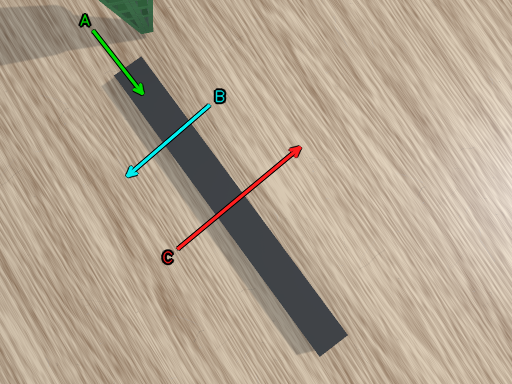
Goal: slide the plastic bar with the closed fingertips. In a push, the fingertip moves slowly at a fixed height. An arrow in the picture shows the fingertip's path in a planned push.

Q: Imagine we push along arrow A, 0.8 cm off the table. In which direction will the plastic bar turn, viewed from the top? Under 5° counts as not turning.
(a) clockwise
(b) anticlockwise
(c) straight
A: c
